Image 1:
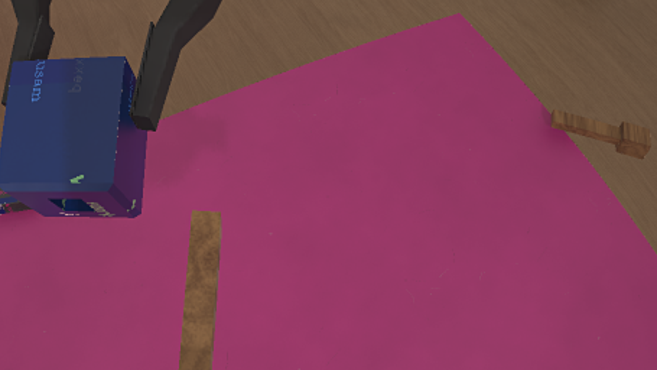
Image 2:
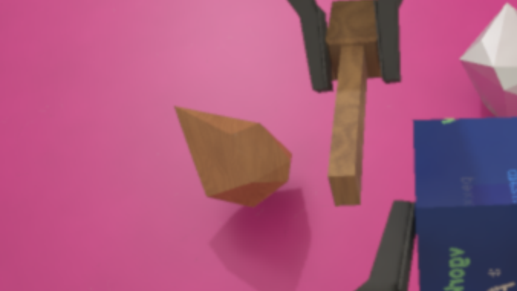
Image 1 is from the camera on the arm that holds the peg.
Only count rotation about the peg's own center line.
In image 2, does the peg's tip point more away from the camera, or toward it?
toward
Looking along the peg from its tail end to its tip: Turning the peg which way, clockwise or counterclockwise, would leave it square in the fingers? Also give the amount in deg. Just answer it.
4 degrees clockwise
